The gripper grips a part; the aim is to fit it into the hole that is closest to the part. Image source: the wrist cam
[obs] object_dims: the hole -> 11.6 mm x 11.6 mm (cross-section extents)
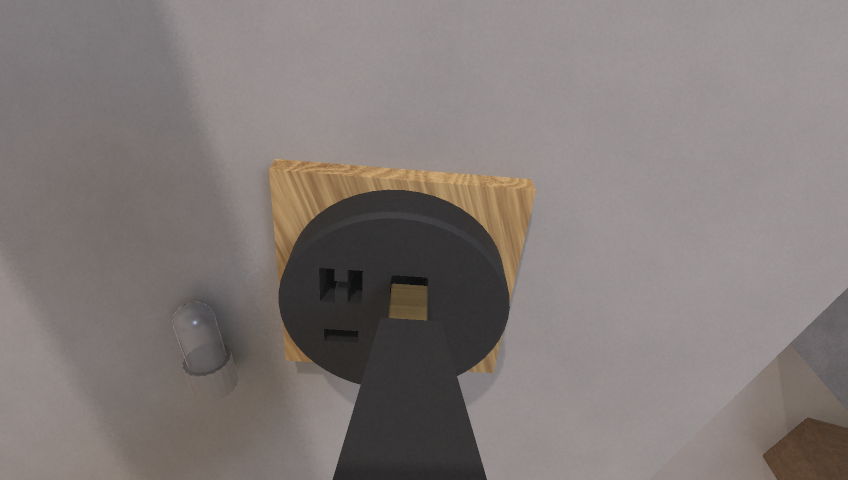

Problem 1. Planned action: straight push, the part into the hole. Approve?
Yes. It's lined up and straight, so slide it straight in.
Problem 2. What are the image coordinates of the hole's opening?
(408, 291)
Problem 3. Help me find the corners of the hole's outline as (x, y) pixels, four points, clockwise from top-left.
(391, 275), (428, 277), (425, 306), (389, 304)
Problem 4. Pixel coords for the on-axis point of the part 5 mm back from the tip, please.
(407, 308)
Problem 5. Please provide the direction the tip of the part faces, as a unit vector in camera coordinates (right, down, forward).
[0.00, -0.55, 0.84]
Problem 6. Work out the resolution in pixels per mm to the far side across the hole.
2.5
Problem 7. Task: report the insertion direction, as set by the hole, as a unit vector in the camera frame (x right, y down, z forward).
[0.00, -0.55, 0.84]
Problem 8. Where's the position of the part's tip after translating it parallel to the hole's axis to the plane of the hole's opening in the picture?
(408, 290)
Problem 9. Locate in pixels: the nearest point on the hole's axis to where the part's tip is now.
(408, 298)
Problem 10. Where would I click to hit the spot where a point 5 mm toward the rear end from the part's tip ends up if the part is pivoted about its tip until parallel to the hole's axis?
(407, 308)
